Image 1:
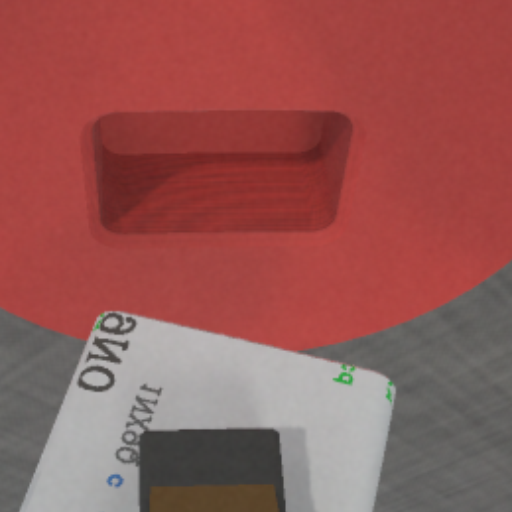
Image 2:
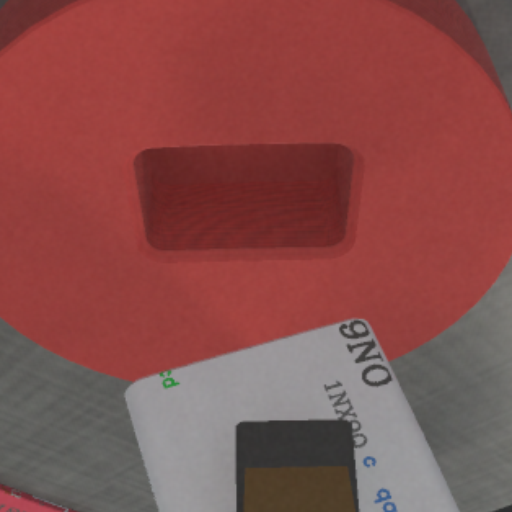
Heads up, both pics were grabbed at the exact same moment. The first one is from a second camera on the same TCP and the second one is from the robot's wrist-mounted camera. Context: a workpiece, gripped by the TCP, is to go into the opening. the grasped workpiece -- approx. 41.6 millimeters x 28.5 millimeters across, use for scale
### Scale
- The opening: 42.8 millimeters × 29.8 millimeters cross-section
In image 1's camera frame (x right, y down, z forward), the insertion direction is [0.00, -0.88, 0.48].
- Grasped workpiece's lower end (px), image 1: (240, 394)
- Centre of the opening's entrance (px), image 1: (222, 183)
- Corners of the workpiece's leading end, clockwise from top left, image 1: (104, 307), (392, 375), (358, 470), (113, 410)
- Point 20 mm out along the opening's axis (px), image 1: (230, 273)
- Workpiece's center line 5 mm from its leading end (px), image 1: (232, 422)
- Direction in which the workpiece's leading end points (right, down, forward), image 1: [0.30, -0.84, 0.46]
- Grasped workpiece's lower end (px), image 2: (249, 390)
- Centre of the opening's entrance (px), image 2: (245, 206)
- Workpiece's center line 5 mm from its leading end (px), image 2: (258, 414)
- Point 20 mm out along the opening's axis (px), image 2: (246, 281)
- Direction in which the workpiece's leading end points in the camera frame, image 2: [-0.30, -0.84, 0.46]
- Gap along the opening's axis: 43 mm
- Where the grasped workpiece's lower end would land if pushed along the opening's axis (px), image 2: (244, 210)
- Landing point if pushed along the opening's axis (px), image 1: (222, 178)
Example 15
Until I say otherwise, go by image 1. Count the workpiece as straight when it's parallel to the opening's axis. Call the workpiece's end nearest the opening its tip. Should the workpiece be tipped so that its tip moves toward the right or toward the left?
Its tip should move toward the left.
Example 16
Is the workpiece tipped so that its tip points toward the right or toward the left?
Its tip points toward the right.
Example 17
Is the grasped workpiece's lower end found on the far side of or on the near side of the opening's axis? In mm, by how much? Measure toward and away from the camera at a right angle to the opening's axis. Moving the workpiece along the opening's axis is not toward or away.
1 mm to the near side
